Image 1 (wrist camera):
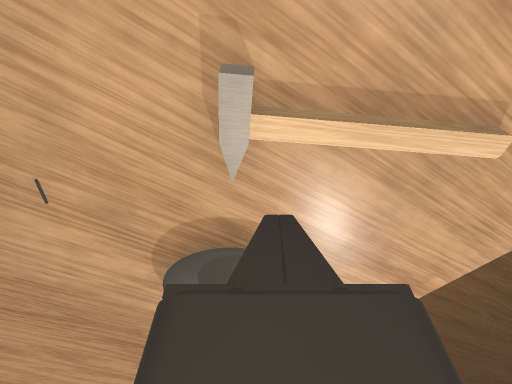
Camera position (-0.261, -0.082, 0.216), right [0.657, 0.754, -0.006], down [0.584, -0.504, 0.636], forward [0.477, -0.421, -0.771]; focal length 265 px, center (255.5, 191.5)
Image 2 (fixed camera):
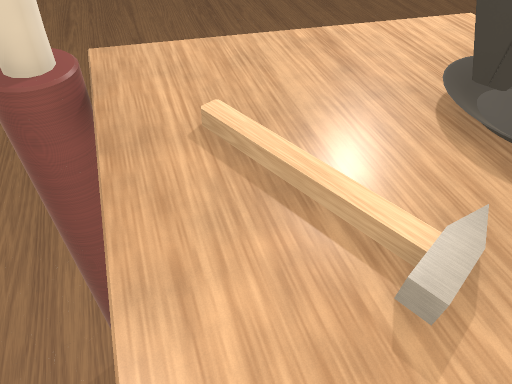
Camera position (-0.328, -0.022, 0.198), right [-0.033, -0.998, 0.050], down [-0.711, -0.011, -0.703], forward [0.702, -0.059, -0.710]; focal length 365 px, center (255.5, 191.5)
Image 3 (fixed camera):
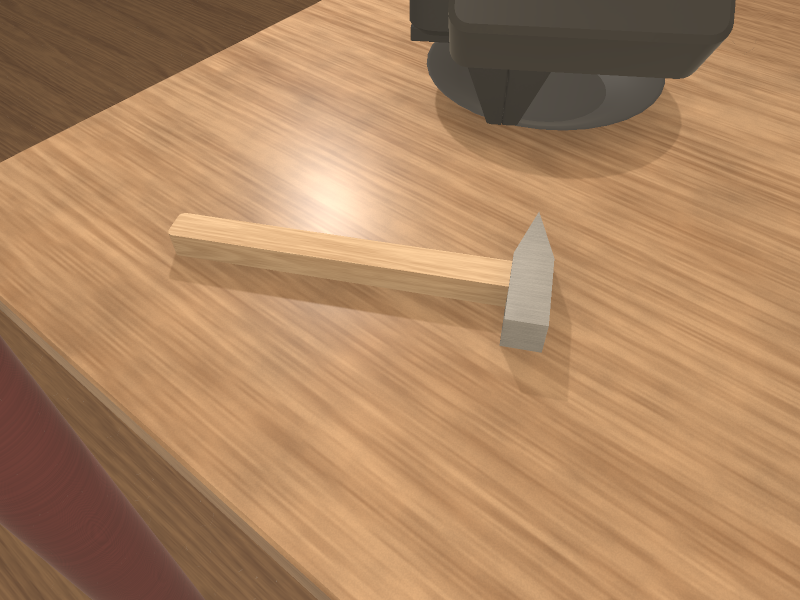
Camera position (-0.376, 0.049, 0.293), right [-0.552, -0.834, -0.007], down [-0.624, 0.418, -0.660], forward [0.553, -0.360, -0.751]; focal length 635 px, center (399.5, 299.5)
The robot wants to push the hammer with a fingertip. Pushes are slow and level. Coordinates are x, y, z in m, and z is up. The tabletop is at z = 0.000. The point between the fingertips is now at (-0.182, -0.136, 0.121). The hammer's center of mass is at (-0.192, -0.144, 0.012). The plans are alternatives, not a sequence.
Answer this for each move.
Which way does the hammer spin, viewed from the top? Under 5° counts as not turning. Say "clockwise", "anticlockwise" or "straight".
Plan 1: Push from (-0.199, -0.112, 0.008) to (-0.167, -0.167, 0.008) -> clockwise
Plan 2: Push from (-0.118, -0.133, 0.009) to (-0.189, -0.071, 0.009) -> anticlockwise
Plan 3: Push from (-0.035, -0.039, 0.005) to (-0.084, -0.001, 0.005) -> anticlockwise
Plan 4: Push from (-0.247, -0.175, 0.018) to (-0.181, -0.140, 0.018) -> straight
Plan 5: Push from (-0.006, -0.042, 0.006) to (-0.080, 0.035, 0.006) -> anticlockwise
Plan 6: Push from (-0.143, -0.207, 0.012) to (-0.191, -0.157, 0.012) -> clockwise
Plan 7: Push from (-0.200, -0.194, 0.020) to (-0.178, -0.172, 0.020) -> anticlockwise
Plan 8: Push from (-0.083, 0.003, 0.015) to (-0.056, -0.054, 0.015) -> clockwise
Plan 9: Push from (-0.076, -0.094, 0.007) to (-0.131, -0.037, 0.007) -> anticlockwise
